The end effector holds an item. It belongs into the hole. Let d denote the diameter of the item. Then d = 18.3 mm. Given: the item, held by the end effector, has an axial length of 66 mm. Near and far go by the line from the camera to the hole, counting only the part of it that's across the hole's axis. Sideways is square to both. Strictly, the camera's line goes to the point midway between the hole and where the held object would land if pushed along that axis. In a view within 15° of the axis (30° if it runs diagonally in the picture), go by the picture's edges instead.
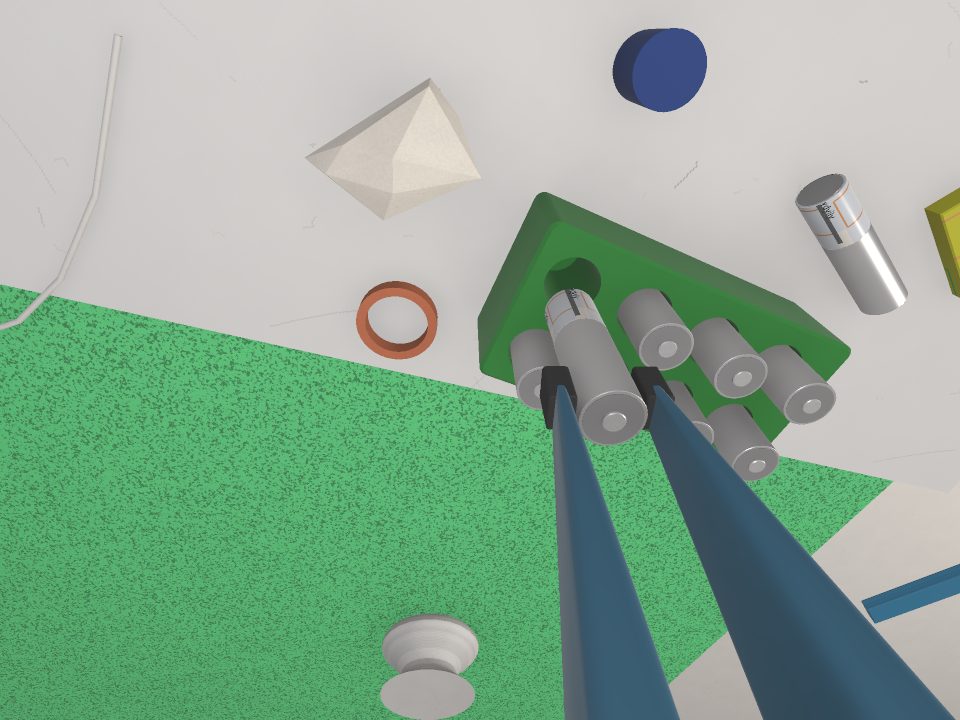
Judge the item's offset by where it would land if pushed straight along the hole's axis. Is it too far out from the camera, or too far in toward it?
Too far out from the camera, 8.5 mm.

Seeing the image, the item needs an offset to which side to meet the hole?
The right
